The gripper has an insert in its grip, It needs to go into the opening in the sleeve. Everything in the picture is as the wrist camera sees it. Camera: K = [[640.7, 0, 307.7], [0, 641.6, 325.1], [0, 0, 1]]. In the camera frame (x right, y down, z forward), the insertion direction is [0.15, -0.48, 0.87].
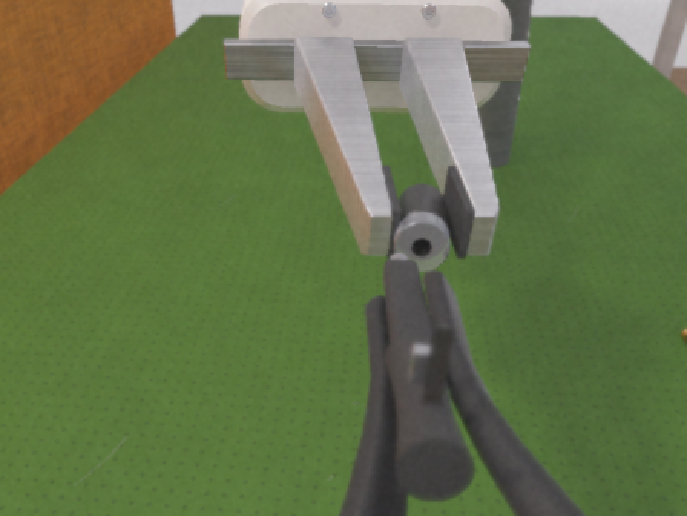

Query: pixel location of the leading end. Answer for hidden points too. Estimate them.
(398, 262)
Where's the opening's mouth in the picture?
(421, 247)
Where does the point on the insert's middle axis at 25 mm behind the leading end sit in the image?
(408, 320)
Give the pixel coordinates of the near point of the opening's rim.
(422, 238)
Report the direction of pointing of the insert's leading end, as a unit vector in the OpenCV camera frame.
[0.06, -0.44, 0.89]
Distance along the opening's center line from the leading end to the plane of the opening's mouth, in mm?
14 mm
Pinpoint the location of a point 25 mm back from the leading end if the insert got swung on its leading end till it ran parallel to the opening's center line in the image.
(394, 326)
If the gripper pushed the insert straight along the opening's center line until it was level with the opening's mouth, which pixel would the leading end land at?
(400, 234)
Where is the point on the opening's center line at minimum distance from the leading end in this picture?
(422, 276)
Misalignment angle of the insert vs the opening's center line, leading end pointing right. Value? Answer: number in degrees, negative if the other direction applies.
-4.9
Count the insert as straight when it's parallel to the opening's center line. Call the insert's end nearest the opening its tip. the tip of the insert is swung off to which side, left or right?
left
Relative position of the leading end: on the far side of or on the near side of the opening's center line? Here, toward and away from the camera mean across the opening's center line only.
Near side
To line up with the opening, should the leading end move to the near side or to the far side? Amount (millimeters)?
3 mm to the far side
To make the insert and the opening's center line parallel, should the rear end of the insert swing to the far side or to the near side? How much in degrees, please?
2.2° to the far side
